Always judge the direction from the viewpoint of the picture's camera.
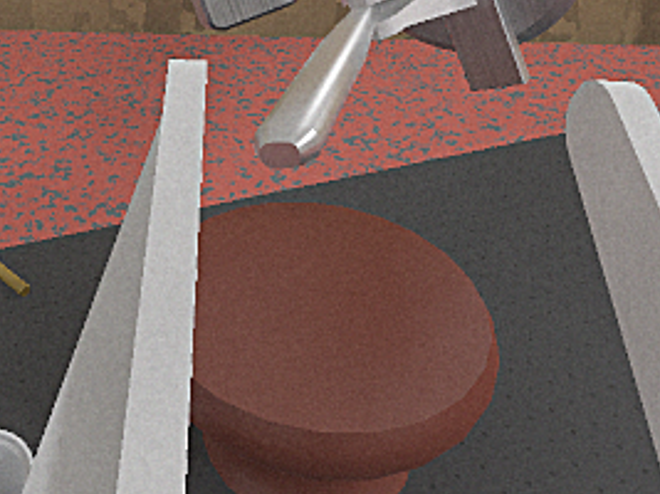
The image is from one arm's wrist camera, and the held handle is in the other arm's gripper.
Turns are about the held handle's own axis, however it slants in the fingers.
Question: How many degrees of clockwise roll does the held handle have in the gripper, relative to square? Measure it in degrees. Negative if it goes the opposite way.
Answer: 10

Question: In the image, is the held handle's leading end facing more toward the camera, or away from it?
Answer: Toward
